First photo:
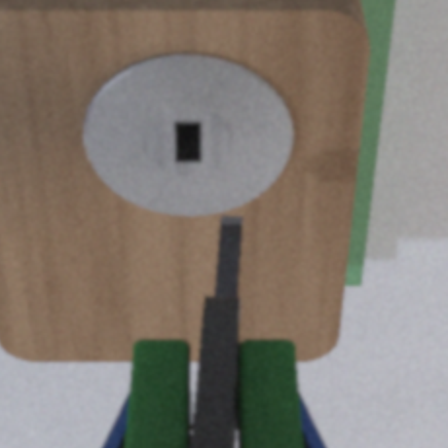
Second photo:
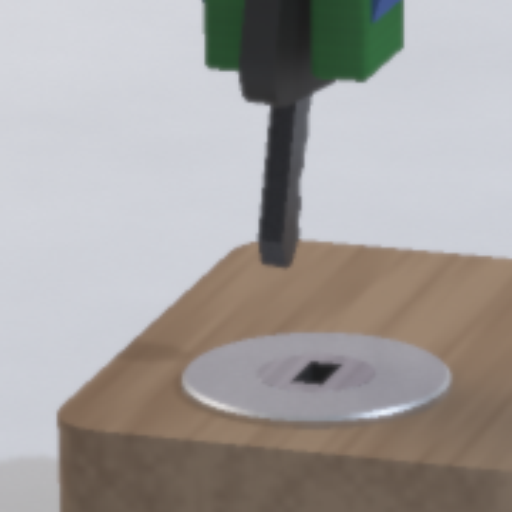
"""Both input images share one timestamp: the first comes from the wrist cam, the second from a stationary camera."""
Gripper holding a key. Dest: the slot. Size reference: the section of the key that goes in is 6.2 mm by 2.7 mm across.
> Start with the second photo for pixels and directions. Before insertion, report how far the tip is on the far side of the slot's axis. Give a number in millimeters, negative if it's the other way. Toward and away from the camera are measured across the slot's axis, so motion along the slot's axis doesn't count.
6.2

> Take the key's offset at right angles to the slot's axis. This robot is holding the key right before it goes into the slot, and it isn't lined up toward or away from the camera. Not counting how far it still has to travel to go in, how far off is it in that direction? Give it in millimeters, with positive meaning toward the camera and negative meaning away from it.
-6.2 mm

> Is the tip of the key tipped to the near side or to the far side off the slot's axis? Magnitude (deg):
near side, 5°

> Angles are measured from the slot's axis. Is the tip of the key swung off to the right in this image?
No.

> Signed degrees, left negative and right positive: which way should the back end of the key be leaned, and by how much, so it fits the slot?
-6°

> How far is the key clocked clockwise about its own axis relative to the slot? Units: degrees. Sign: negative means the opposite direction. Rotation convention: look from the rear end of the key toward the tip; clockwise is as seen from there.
0

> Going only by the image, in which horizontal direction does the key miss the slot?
Leftward

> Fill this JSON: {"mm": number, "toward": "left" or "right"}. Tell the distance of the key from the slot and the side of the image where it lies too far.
{"mm": 4.0, "toward": "left"}
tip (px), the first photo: [232, 220]
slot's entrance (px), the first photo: [188, 142]
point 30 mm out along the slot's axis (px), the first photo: [182, 323]
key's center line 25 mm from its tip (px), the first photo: [219, 402]
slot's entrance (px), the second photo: [316, 373]
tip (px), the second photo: [276, 264]
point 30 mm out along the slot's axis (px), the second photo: [313, 90]
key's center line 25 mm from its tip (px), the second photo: [299, 25]
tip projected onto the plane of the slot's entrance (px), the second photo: [277, 354]
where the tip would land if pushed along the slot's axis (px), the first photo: [231, 168]

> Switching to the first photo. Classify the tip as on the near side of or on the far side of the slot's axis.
far side

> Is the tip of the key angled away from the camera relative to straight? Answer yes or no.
no

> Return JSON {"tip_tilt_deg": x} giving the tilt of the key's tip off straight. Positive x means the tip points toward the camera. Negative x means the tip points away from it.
{"tip_tilt_deg": 7}

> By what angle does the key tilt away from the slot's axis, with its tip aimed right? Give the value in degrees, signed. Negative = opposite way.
4

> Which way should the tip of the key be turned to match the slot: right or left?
Left
